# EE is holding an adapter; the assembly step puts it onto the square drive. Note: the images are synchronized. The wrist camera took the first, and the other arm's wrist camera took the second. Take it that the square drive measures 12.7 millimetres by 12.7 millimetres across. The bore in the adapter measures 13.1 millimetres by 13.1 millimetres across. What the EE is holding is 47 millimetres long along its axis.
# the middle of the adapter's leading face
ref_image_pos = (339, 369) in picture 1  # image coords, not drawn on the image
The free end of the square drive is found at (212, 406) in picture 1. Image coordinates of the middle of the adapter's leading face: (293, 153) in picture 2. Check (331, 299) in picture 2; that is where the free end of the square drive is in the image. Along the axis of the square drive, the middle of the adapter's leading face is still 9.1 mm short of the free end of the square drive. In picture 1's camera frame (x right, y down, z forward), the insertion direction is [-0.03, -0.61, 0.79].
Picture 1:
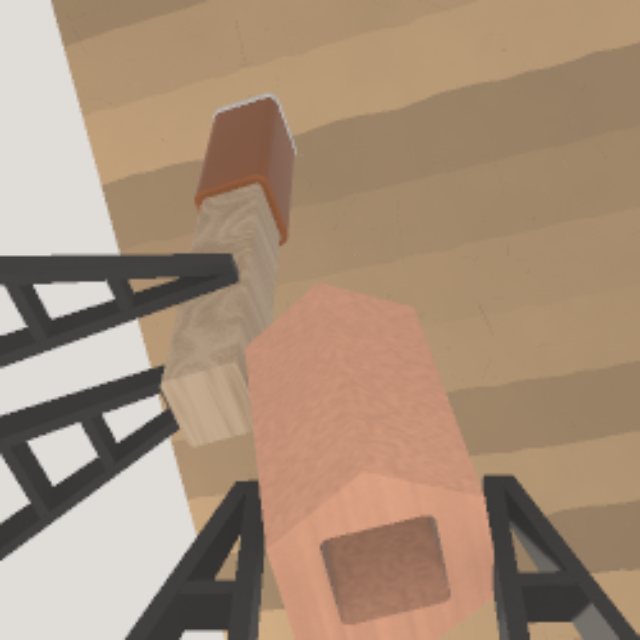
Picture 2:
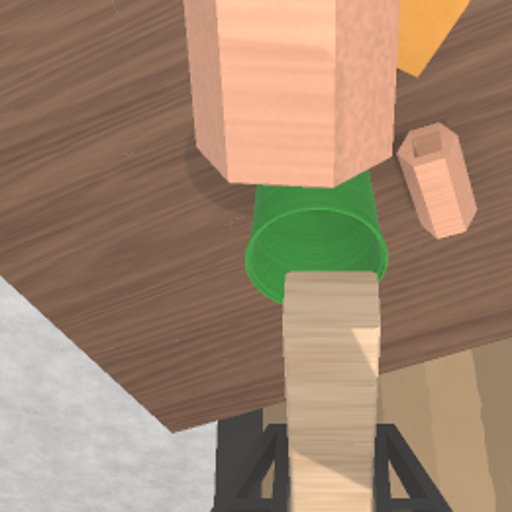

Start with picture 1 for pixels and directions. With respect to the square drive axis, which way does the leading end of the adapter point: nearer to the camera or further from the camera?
Further
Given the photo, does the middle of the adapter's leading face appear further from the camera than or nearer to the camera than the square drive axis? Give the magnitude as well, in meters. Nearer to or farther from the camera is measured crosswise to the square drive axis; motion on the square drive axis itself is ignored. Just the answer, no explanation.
0.014 m nearer
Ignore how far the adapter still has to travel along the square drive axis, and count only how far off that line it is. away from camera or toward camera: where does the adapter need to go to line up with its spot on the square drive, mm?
away from camera, 14 mm
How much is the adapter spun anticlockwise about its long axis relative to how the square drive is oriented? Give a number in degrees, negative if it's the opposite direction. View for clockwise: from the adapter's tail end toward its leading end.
-6
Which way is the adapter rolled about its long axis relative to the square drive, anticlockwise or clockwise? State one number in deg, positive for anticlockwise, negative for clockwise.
-6
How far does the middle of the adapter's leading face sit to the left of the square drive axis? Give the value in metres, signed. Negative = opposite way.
-0.018
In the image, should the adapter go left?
Yes
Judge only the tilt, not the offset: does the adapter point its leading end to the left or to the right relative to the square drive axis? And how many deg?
6° left
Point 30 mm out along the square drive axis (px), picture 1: (193, 524)
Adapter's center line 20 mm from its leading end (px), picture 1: (356, 443)
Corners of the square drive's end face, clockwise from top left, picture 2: (285, 272), (377, 272), (380, 328), (282, 328)
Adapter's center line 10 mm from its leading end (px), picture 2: (292, 80)
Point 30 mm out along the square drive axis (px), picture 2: (331, 70)
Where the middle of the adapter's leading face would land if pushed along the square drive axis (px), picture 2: (295, 210)
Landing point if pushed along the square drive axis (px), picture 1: (339, 338)
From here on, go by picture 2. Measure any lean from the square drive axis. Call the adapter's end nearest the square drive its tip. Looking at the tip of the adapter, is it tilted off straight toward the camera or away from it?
Toward
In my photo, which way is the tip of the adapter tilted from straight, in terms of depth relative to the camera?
Toward the camera
